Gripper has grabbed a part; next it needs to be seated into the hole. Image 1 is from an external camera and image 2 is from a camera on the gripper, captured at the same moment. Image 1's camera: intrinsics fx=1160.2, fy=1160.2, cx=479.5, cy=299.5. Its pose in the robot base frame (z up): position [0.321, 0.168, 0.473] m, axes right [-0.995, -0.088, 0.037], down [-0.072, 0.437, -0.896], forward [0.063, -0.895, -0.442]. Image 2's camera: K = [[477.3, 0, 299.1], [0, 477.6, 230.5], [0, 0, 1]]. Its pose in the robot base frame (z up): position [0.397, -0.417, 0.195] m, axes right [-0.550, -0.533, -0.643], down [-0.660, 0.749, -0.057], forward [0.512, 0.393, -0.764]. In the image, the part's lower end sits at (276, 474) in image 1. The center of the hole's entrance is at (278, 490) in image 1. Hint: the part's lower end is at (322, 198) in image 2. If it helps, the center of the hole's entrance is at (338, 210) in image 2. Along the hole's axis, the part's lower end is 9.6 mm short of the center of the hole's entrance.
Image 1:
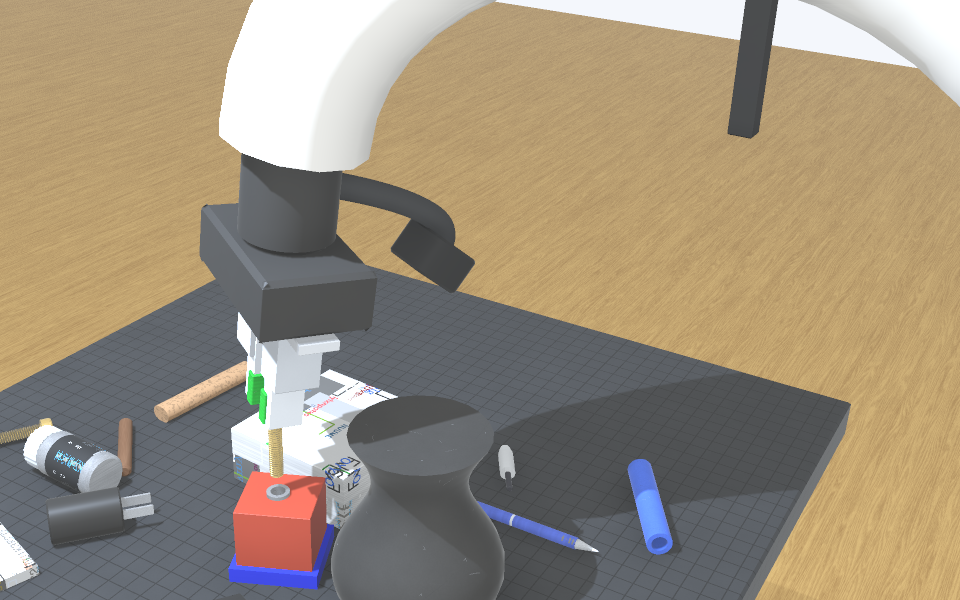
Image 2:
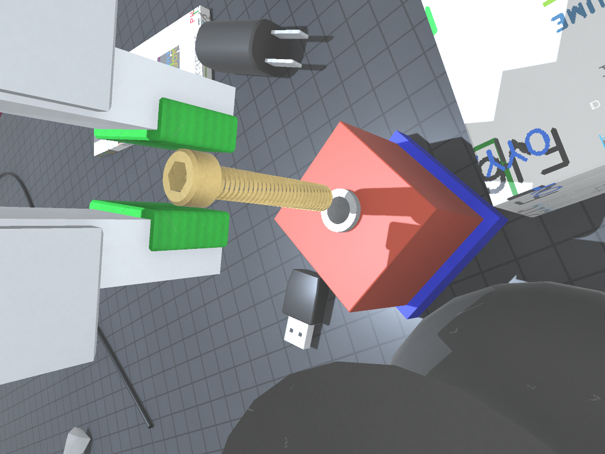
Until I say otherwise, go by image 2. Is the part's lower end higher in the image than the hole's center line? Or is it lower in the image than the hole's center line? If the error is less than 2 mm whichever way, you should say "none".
higher

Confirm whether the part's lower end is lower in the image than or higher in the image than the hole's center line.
higher

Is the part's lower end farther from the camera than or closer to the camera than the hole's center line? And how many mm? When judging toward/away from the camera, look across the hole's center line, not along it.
closer, 0.6 mm

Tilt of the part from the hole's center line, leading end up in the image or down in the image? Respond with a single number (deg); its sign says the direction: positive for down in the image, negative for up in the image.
-1.1

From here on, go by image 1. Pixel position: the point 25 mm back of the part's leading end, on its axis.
(275, 437)

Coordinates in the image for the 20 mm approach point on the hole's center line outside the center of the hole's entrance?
(276, 461)

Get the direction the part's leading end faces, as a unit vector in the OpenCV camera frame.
[-0.05, 0.89, 0.46]

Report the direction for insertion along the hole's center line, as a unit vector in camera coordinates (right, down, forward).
[-0.04, 0.90, 0.44]

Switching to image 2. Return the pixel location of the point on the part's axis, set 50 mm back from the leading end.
(178, 176)

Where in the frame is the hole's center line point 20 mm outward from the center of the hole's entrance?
(296, 203)

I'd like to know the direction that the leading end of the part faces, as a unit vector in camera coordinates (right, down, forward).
[0.65, 0.04, 0.76]

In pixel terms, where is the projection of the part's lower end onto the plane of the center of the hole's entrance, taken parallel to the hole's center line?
(341, 201)

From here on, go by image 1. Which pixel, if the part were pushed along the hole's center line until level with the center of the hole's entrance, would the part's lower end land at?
(277, 488)

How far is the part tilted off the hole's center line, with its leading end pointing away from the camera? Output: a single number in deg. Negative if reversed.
1.1
